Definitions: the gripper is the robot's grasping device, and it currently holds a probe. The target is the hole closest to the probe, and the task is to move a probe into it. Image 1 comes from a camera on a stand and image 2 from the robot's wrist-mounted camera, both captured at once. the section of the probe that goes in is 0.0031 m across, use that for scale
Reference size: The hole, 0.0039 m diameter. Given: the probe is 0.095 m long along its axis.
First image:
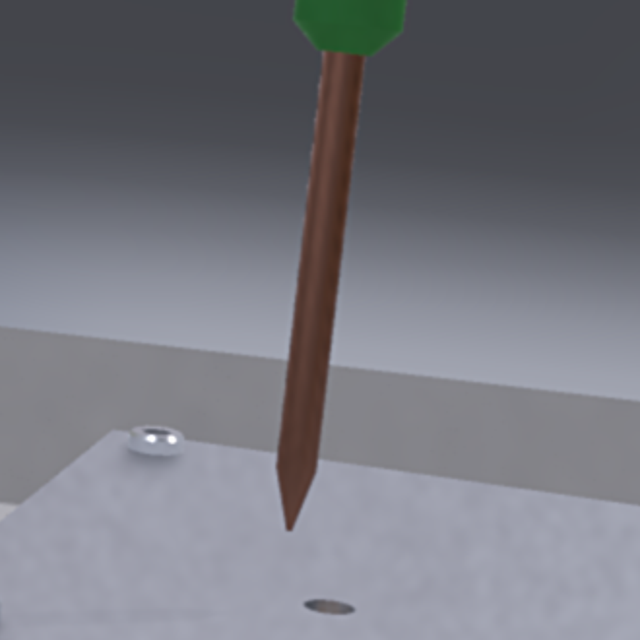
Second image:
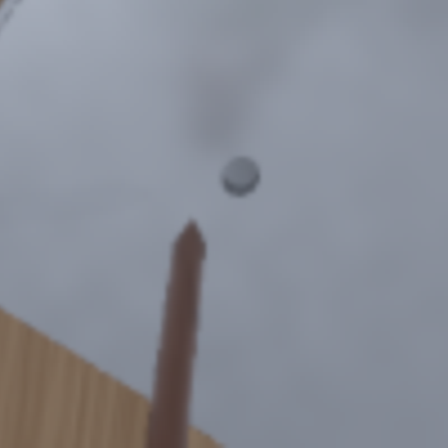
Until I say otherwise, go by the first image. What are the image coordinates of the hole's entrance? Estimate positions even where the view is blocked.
[329, 607]

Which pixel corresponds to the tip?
[289, 531]

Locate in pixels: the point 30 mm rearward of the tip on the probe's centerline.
[336, 120]

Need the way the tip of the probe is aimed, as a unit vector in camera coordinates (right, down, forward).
[-0.11, 0.99, 0.10]

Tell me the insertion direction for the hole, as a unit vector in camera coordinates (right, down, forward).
[-0.10, 0.98, 0.19]

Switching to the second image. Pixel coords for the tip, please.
[192, 220]

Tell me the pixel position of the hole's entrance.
[240, 176]

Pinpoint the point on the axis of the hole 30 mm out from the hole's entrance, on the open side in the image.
[210, 422]

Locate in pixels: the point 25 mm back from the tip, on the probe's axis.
[170, 409]

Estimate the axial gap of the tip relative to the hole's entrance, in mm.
5.9 mm

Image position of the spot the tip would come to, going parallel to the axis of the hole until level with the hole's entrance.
[198, 182]

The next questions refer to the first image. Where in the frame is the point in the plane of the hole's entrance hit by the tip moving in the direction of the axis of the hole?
[280, 608]

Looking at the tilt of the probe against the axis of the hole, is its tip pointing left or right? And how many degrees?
left, 0.3°

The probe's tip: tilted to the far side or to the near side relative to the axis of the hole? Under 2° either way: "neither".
near side

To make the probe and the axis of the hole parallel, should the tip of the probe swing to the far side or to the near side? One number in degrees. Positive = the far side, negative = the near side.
5.4

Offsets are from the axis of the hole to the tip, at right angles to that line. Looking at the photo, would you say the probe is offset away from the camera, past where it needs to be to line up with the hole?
No

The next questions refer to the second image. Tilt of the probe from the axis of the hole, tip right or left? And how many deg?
left, 2.0°

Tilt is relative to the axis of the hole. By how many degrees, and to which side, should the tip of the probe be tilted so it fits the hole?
2.0° to the right

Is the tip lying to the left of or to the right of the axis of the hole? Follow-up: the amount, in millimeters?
left, 4.0 mm

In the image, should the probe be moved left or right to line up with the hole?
Right
